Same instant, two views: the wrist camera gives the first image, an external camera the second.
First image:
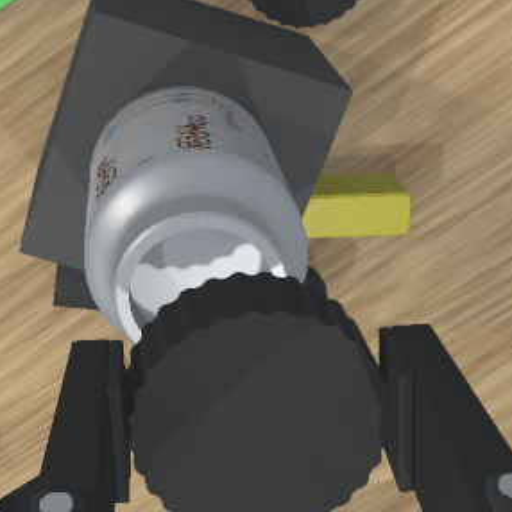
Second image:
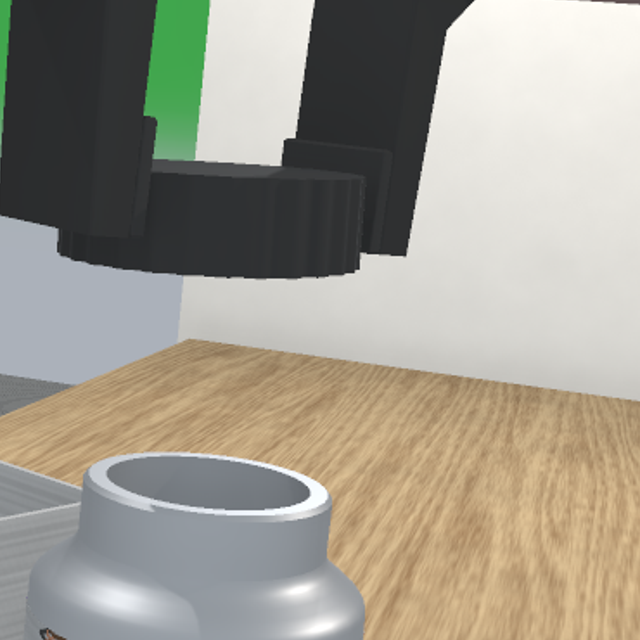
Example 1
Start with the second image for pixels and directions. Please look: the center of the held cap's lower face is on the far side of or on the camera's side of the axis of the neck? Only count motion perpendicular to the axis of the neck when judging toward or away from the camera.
camera's side
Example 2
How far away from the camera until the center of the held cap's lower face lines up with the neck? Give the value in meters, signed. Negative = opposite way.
0.005
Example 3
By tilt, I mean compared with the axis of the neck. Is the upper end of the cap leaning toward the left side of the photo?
Yes
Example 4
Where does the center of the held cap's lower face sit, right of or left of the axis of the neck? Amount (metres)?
left, 0.004 m
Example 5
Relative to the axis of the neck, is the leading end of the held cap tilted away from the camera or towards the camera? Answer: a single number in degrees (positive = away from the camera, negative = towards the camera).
1
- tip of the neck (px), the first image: [201, 295]
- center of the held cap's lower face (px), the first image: [247, 381]
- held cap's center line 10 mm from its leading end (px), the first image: [256, 414]
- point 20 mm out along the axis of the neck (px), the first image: [209, 342]
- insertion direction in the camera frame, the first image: [0.00, -0.29, 0.96]
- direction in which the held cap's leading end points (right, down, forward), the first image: [-0.04, -0.30, 0.95]
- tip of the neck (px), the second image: [208, 481]
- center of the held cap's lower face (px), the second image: [208, 258]
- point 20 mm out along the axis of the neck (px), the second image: [220, 359]
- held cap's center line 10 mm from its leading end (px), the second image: [212, 194]
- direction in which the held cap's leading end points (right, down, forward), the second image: [-0.06, 0.99, 0.14]
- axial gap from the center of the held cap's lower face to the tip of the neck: 0.036 m
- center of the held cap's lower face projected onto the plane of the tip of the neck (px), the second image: [185, 486]
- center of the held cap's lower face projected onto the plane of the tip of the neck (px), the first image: [226, 289]
